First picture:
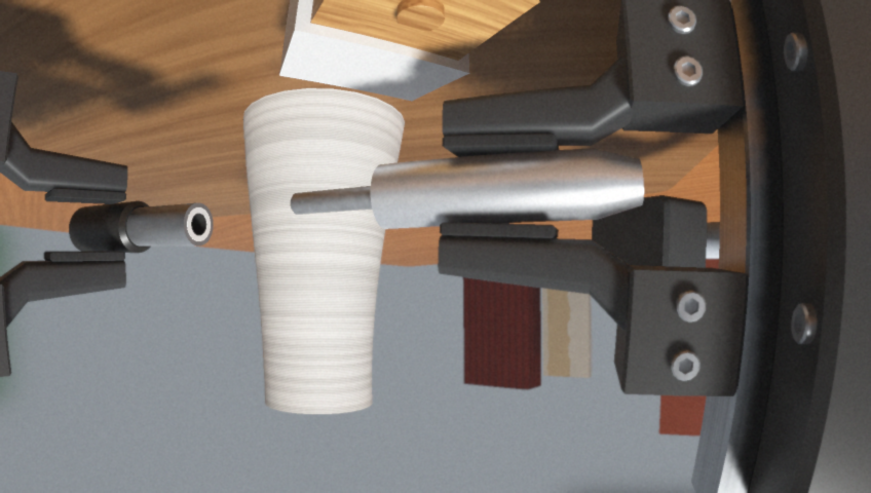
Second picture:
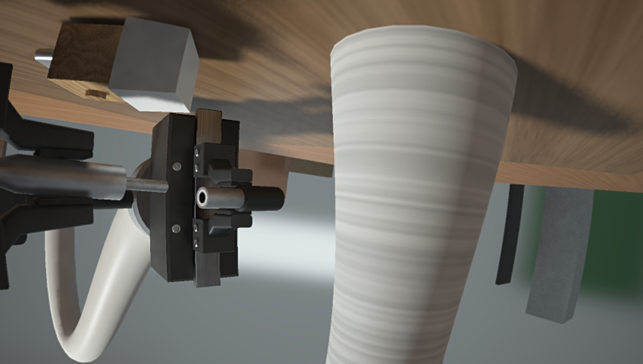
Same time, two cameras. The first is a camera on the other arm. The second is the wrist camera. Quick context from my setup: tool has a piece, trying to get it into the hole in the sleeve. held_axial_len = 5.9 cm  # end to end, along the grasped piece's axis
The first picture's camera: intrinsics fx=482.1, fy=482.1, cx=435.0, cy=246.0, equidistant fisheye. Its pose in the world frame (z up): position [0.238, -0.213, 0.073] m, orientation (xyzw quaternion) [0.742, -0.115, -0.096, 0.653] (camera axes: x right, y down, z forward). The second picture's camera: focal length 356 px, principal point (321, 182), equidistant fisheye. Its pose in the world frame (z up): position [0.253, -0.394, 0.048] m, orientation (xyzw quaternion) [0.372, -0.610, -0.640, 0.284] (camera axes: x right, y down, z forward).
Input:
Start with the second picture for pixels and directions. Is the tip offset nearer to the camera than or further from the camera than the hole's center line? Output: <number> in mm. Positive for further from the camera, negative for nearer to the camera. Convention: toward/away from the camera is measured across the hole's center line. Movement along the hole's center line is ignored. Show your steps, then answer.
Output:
The second picture: tip at (166, 186), hole at (202, 197)
The first picture: tip at (294, 204), hole at (198, 224)
Let g be the gap along the axis, d the offset away from the second picture's camera, and s the offset downward in the second picture
s ≈ -3.5 mm
In the second picture it looks 12.6 mm out along the axis: 0.81 g + 0.59 d + 0.01 s = 12.6
In the first picture it looks 17.6 mm out along the axis: 0.7 g - 0.71 d - 0.06 s = 17.6
Solving: g = 19.5 mm, d = -5.3 mm
Final answer: -5.3
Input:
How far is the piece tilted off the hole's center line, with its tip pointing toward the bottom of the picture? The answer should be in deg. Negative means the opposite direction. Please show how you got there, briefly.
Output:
Tip at (166, 186)
50 mm back along its center line: (23, 174)
If it were straight, that would be at (23, 180)
The difference has a component of 6.0 px toward the top of the picture
At about 3.66 px/mm, that's 6.0 / 3.66 = 1.6 mm
Its back end leans asin(1.6 / 50) = 2° that way, so its tip points toward the bottom of the picture
Final answer: 2
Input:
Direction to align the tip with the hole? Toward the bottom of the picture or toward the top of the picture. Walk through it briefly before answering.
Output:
Tip at (166, 186), hole at (202, 197)
Gap along the axis ≈ 19.5 mm
Pushed straight in, it lands at (210, 188)
Its miss has a component of 9.2 px toward the top of the picture
Scale that way ≈ 2.6 px/mm
Offset = 9.2 / 2.6 = 3.5 mm
Final answer: Down
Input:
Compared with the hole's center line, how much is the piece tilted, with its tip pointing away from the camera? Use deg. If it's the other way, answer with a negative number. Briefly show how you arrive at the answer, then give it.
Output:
If it were straight, the piece would be seen about 60° from end-on
It's seen about 60° from end-on
Its back end leans 60 - 60 = 0°
Final answer: 0
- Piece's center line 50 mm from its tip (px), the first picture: (580, 184)
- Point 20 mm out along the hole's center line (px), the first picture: (279, 221)
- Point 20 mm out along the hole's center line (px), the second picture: (158, 196)
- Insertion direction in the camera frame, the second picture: [0.57, 0.04, 0.82]
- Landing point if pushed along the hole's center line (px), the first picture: (217, 208)
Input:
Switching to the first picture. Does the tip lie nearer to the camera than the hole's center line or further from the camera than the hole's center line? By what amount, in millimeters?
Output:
Further, 5.5 mm
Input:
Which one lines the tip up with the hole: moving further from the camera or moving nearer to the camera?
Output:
Nearer
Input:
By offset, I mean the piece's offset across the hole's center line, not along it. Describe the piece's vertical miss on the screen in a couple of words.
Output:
Too far up
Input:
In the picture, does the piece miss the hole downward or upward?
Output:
It misses upward in the picture.
